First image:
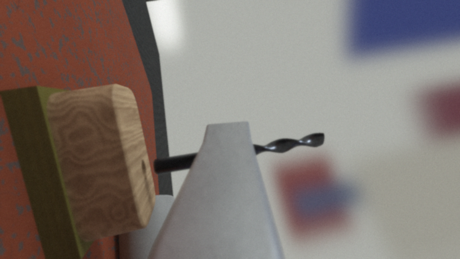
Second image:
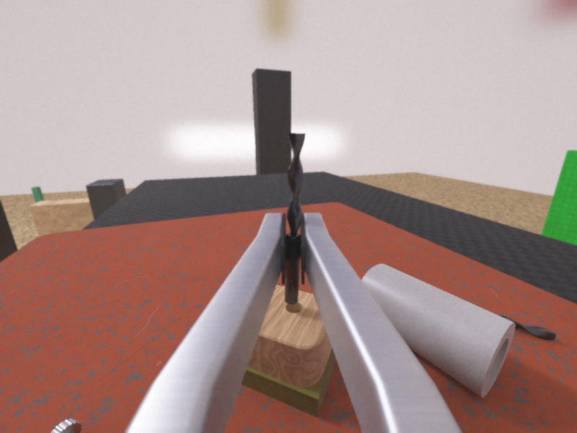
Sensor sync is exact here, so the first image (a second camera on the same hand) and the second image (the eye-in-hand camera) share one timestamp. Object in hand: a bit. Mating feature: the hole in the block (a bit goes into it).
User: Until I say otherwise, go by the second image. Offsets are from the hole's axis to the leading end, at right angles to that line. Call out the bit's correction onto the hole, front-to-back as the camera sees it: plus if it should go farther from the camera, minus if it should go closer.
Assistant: +1.7 mm
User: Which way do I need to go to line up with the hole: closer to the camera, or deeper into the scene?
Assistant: Deeper into the scene.
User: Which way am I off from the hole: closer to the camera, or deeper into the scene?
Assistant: Closer to the camera.
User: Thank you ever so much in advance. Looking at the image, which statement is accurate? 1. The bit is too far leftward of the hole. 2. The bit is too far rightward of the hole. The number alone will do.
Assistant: 1
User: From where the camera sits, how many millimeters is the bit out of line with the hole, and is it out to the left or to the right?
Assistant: 1.5 mm, to the left
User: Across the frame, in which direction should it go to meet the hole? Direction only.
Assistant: right
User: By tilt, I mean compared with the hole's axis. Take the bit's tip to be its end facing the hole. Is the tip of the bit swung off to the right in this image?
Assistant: No.
